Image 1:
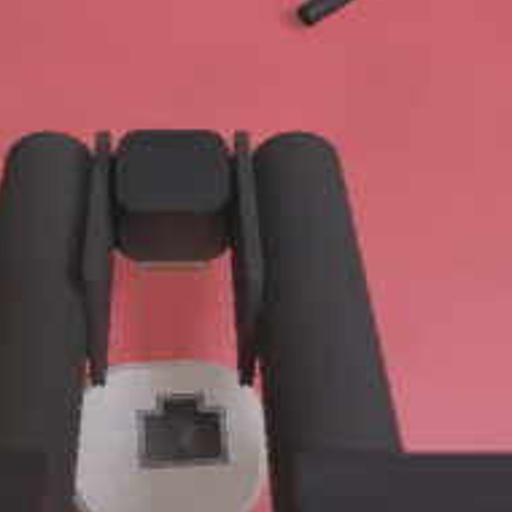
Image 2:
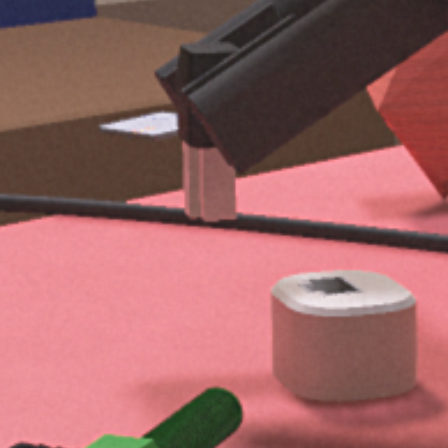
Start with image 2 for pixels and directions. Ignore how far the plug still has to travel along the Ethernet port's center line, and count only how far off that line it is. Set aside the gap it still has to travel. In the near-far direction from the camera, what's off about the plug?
It's too near the camera.
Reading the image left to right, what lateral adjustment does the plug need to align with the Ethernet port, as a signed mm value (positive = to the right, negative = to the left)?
+24.4 mm
